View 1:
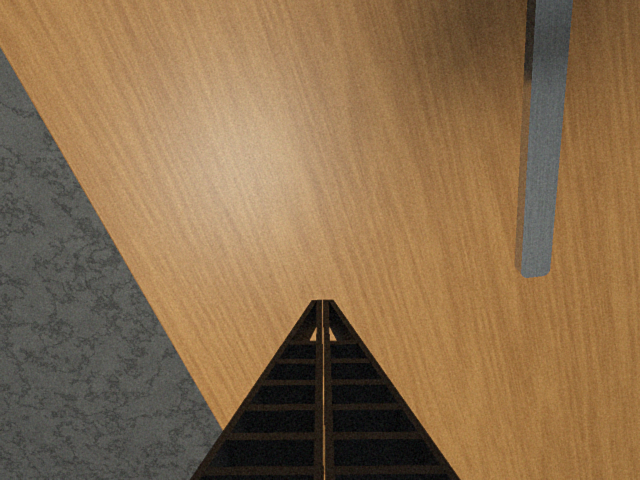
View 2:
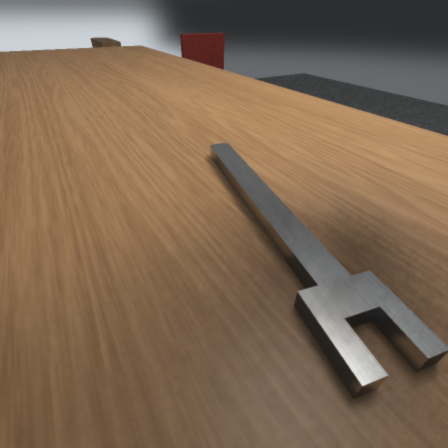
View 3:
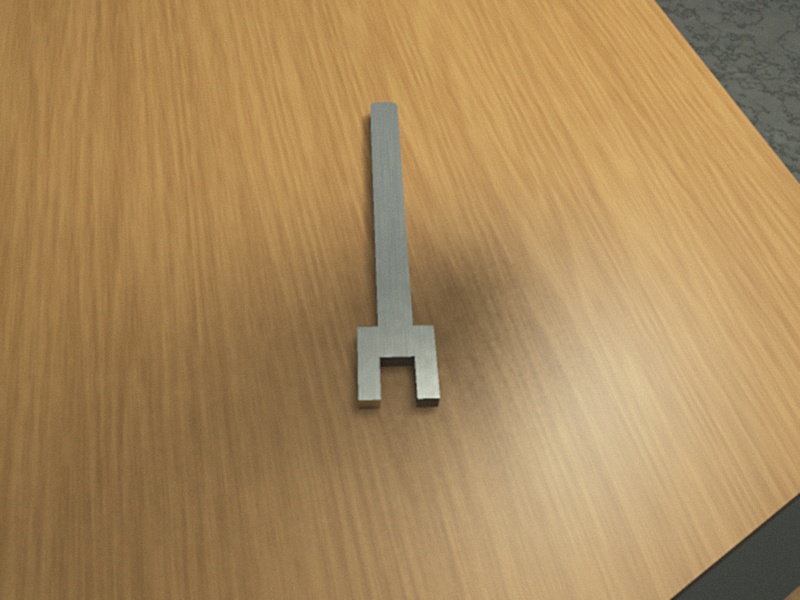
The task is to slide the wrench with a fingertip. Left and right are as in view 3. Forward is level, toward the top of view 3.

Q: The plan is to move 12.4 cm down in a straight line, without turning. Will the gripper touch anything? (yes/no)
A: no
